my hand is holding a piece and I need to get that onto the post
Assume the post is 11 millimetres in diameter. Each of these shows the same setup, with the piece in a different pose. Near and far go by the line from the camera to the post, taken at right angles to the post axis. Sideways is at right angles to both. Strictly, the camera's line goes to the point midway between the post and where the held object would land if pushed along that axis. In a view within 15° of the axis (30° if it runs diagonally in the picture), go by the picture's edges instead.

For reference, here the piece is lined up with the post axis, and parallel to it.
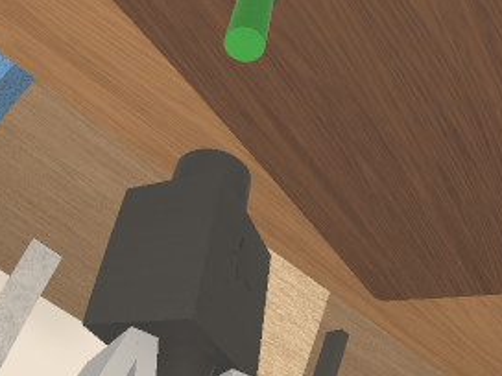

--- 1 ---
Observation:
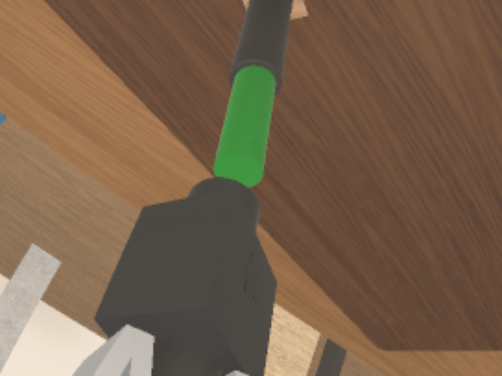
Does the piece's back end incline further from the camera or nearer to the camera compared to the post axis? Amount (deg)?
Nearer, 10 deg
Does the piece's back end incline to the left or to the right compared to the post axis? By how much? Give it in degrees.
Left, 3 deg
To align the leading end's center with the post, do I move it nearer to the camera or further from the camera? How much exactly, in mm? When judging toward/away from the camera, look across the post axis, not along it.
Nearer, 0.3 mm
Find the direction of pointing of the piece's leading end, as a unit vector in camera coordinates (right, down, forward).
[0.13, -0.66, 0.74]
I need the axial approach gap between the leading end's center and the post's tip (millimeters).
10.3 mm

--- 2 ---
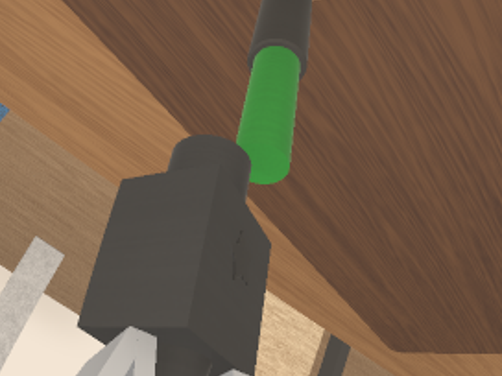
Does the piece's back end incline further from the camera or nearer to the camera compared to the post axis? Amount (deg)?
Further, 5 deg
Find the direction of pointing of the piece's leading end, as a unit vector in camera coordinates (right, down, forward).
[0.12, -0.84, 0.53]
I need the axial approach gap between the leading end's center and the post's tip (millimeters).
1.0 mm

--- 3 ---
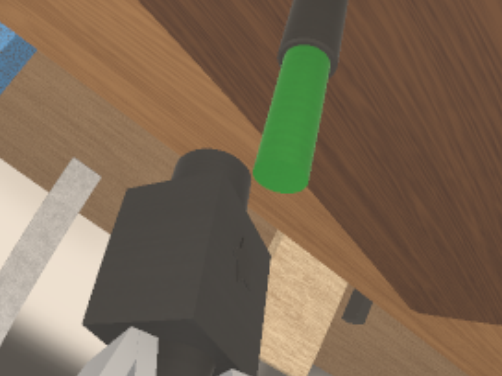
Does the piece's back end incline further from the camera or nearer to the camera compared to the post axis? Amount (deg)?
Nearer, 10 deg
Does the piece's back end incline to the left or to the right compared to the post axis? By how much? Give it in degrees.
Right, 4 deg
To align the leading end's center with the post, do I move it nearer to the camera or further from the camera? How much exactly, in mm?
Nearer, 2.8 mm
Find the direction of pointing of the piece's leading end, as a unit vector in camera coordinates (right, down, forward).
[0.11, -0.79, 0.61]
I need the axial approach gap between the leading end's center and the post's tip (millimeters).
2.0 mm

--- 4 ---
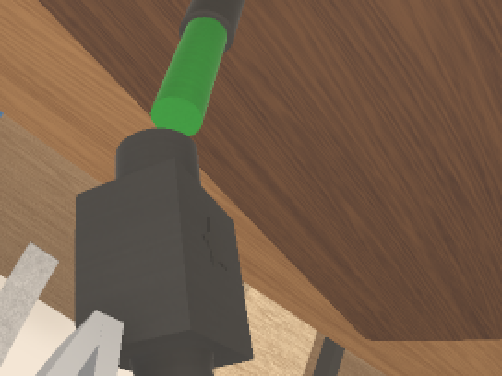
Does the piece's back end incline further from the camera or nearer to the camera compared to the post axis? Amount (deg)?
Further, 5 deg
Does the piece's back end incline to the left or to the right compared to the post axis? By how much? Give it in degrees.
Right, 17 deg
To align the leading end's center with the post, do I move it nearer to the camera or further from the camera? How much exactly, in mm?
Further, 1.7 mm
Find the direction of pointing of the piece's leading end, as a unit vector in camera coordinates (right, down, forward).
[-0.15, -0.88, 0.45]
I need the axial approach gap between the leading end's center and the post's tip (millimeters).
13.0 mm

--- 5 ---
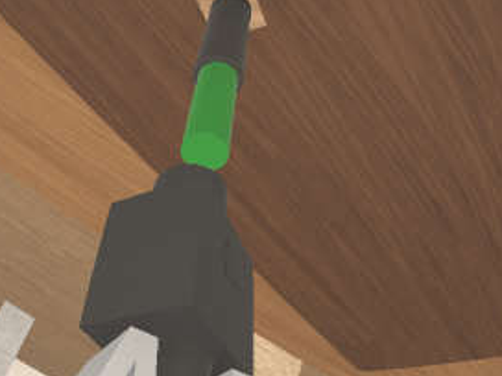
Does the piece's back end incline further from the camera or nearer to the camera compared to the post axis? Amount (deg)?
Nearer, 2 deg
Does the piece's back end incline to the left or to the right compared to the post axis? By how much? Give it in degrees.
Right, 2 deg
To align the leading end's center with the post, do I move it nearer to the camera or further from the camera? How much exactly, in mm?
Further, 0.9 mm
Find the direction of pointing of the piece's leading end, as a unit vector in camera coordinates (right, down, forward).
[-0.01, -0.71, 0.70]
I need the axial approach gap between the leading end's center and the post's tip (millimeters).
14.7 mm

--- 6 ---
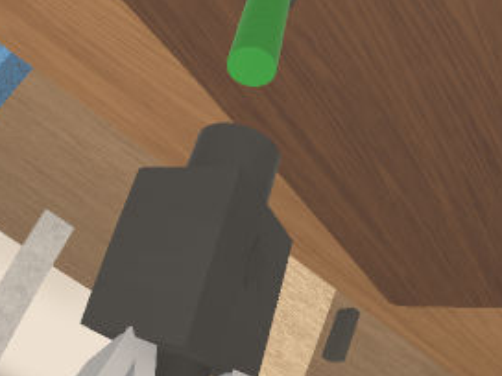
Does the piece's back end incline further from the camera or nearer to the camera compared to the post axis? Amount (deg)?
Further, 11 deg
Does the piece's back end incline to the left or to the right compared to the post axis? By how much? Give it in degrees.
Left, 4 deg
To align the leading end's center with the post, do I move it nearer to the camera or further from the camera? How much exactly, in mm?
Further, 2.5 mm
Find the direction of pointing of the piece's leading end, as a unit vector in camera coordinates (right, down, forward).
[0.25, -0.89, 0.39]
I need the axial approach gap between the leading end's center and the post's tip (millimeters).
26.8 mm

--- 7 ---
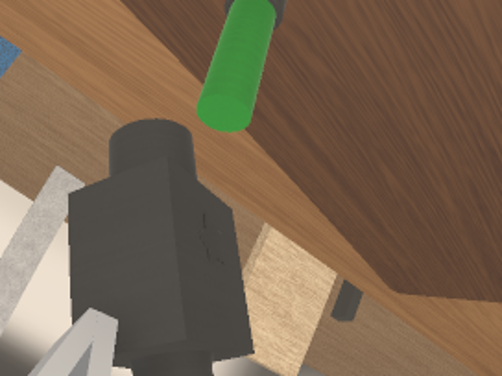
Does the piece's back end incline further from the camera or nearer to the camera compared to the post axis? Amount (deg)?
Further, 2 deg
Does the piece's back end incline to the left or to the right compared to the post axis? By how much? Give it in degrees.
Right, 20 deg
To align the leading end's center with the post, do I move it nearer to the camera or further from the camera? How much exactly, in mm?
Further, 0.6 mm
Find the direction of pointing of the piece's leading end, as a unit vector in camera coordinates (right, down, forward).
[-0.16, -0.92, 0.36]
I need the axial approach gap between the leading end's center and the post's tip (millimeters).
12.0 mm
